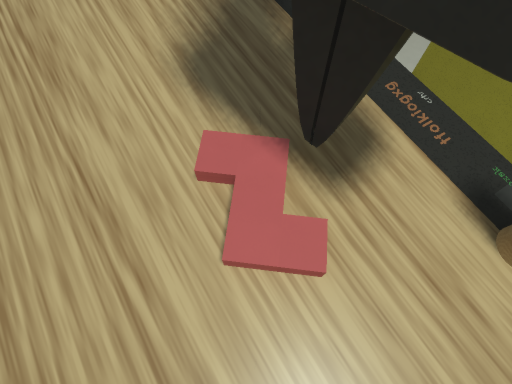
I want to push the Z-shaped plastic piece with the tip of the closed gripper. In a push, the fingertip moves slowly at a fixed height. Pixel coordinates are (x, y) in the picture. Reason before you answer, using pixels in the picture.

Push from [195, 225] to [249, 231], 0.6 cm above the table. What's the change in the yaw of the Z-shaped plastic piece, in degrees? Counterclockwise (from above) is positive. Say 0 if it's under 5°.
Center of mass: [258, 198]
Looking along the push, its line passes 2.0 cm right of the center of mass.
Pushing on the right turns it counterclockwise.
Answer: 20
